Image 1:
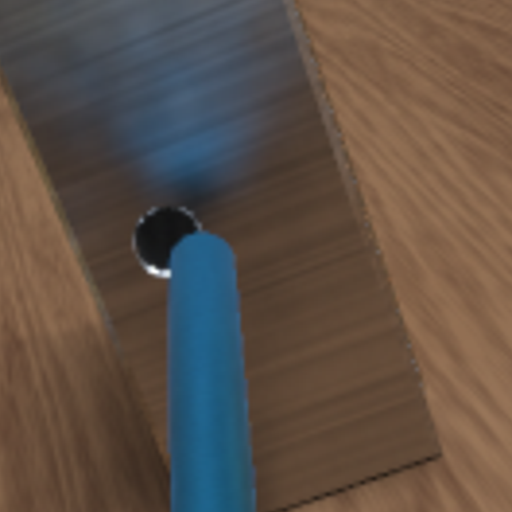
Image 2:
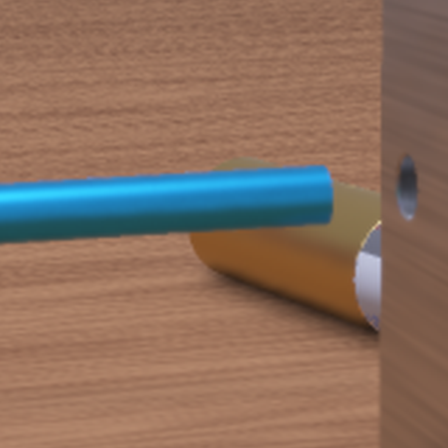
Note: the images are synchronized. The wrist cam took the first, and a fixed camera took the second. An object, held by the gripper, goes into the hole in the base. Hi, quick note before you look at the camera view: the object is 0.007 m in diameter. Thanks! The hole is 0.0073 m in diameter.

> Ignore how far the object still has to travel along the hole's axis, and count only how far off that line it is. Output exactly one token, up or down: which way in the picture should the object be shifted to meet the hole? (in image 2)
up
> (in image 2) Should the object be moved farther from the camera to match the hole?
Yes
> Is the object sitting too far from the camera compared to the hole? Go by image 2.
No
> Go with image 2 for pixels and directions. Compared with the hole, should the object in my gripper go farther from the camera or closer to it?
It should go farther from the camera.
